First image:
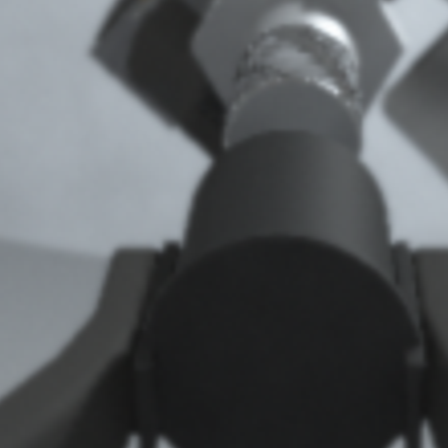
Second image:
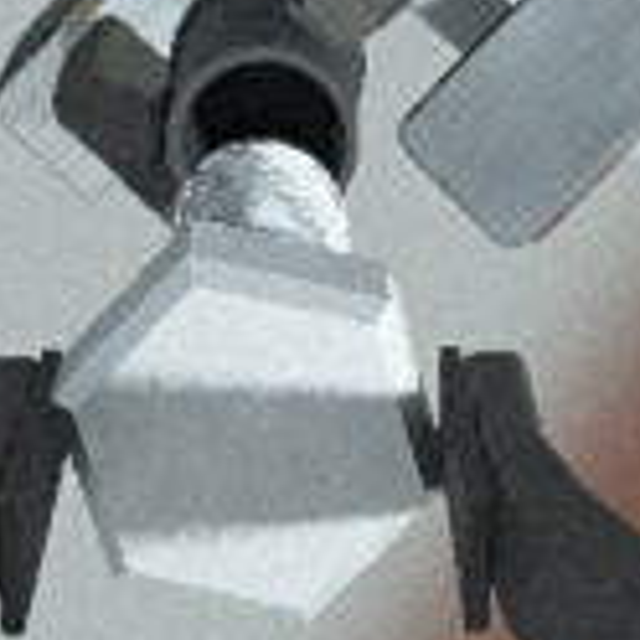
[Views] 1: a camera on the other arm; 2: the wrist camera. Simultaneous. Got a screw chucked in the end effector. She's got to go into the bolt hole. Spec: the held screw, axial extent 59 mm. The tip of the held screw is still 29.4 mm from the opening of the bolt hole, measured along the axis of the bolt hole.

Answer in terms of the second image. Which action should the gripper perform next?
It's lined up and straight, so slide it straight in.
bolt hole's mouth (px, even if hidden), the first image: x=288, y=227
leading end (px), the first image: x=293, y=145
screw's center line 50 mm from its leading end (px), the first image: x=299, y=45
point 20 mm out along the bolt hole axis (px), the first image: x=291, y=170
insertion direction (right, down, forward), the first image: [0.00, 0.34, -0.94]
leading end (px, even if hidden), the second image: x=260, y=221
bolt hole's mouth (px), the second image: x=263, y=142
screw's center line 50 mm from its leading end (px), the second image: x=251, y=408
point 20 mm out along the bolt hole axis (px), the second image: x=260, y=193
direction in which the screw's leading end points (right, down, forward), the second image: [0.01, -0.34, 0.94]
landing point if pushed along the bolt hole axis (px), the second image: x=263, y=142
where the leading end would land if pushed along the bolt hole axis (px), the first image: x=288, y=227
